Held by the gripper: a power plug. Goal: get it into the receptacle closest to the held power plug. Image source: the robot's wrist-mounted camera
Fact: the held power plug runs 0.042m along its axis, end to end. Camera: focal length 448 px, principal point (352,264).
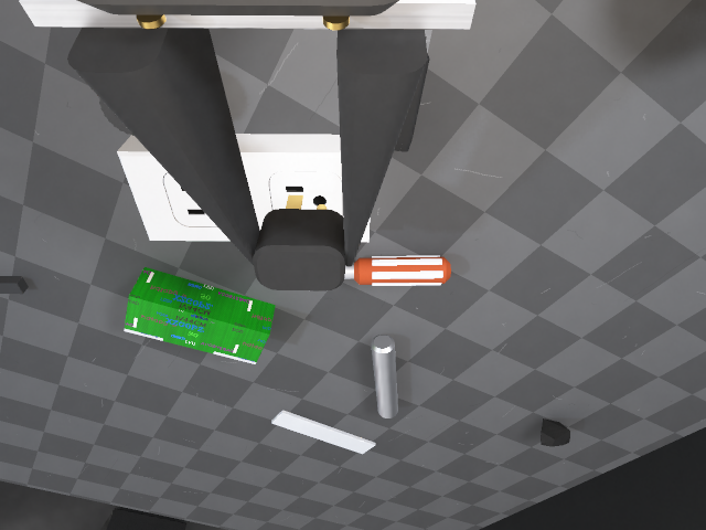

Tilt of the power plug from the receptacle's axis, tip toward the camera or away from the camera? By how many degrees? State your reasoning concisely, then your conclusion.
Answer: If it were straight, the power plug would be seen about 34° from end-on
It's seen about 34° from end-on
Its rear end leans 34 - 34 = 0°
Final answer: 0°
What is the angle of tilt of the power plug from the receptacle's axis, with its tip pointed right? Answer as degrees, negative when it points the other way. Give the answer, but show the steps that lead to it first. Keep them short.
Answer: Tip at (308,208)
30 mm back along its center line: (302,250)
If it were straight, that would be at (302,250)
The difference has a component of 0.0 px left
At about 2.56 px/mm, that's 0.0 / 2.56 = 0.0 mm
Its rear end leans asin(0.0 / 30) = 0° that way
Final answer: 0
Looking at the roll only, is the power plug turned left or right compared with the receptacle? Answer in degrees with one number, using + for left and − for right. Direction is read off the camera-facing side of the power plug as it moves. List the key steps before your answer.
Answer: Across its tip, its midline runs from (290,207) to (327,208)
Matched to the receptacle, that would run from (290,207) to (327,208)
So it's rolled about 0°
Final answer: 0
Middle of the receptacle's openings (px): (306,201)
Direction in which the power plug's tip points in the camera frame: [0.01, -0.66, 0.76]
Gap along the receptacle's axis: 7.1 mm
